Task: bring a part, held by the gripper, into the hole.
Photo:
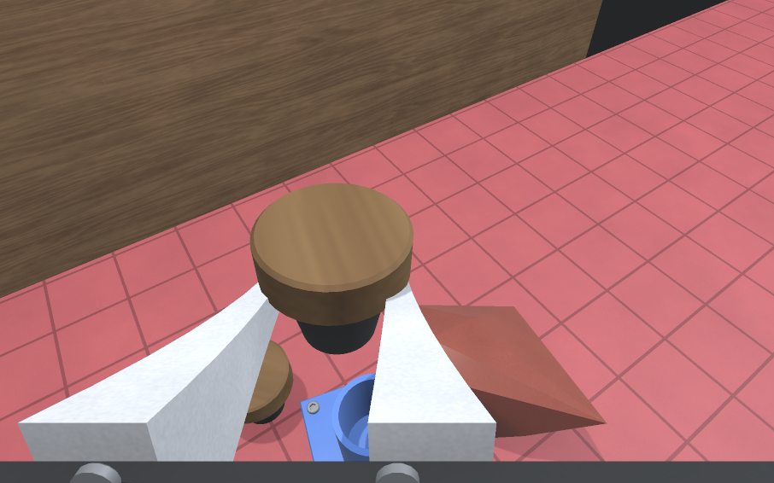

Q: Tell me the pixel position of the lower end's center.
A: [339, 323]
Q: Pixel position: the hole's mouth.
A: [373, 412]
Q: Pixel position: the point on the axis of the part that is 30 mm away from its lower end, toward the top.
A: [334, 245]
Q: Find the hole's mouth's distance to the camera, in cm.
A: 19.4 cm
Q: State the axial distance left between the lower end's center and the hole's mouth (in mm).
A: 65.1 mm
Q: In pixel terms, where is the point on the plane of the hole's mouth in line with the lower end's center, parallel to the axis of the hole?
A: [357, 413]
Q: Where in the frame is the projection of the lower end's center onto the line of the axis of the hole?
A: [361, 321]
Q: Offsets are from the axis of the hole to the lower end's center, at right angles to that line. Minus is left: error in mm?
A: -6.1 mm
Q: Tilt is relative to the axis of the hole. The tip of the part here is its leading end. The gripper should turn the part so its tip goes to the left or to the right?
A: So the tip goes to the right.
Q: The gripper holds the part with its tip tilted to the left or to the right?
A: The tip is tilted to the left.
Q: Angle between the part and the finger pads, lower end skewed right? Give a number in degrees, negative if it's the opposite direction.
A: -3
